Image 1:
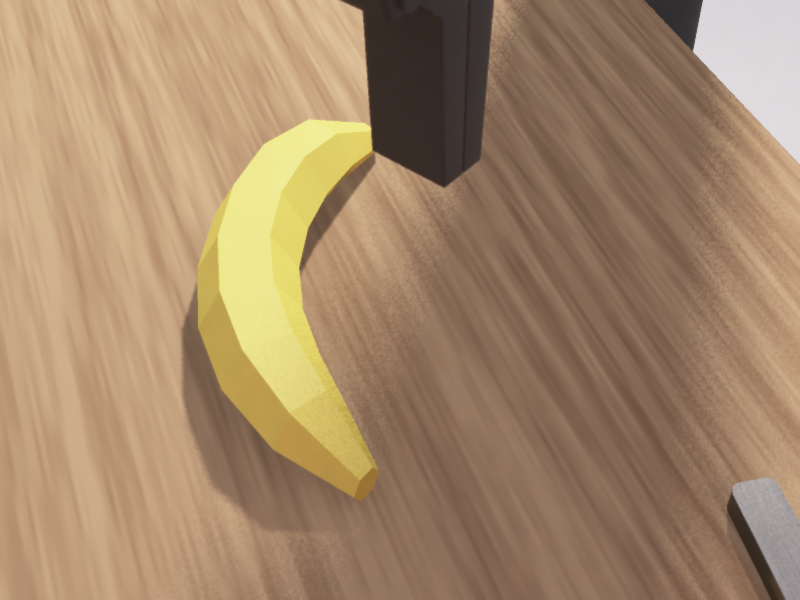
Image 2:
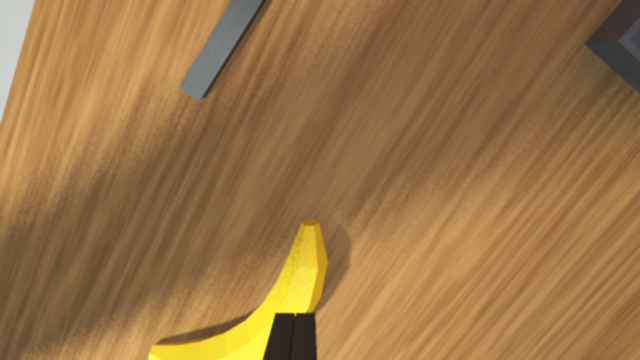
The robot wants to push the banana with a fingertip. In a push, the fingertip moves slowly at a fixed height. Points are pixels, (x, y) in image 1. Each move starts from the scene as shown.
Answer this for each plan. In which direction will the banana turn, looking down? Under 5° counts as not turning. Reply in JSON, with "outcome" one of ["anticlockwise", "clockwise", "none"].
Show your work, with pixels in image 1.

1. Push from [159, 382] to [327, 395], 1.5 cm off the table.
Center of mass: [276, 270]
Looking along the push, its line passes 5.3 cm right of the center of mass.
Pushing on the right turns it counterclockwise.
Answer: {"outcome": "anticlockwise"}

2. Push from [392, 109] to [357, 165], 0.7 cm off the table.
Center of mass: [276, 270]
Looking along the push, its line passes 0.1 cm left of the center of mass.
That leaves almost no lever to turn it.
Answer: {"outcome": "none"}
